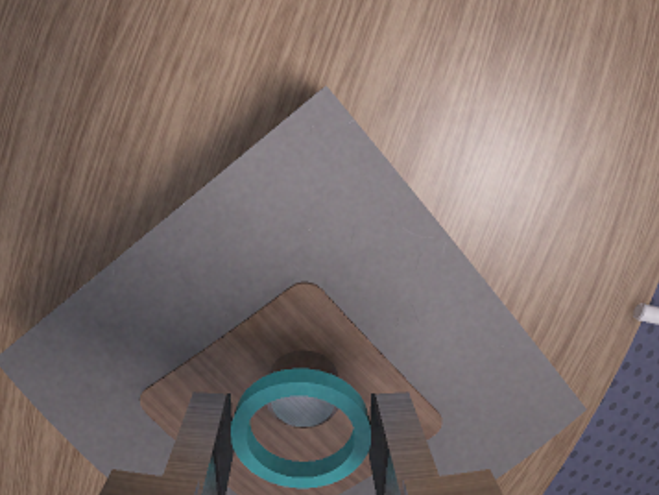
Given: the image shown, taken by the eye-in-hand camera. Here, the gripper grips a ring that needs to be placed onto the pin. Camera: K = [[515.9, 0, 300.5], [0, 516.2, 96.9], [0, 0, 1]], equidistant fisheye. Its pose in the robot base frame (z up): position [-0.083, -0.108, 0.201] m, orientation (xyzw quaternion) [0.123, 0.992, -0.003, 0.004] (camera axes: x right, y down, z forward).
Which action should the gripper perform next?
It's lined up and straight, so push it straight on.
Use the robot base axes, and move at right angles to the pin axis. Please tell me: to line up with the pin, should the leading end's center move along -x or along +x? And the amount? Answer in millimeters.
-x, 0.6 mm
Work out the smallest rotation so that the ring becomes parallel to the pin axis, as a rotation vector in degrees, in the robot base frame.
[-2, -2, 0]
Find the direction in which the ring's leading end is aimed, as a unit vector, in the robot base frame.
[-0.03, 0.03, -1.00]
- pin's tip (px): (303, 402)
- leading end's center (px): (301, 423)
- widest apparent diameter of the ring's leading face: 134 px
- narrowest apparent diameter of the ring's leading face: 103 px
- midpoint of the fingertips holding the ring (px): (301, 424)
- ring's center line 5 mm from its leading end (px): (301, 432)
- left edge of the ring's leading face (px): (235, 419)
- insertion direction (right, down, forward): [0.01, 0.01, 1.00]
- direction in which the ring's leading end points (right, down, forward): [0.04, 0.03, 1.00]
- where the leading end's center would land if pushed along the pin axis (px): (302, 405)
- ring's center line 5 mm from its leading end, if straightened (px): (301, 433)
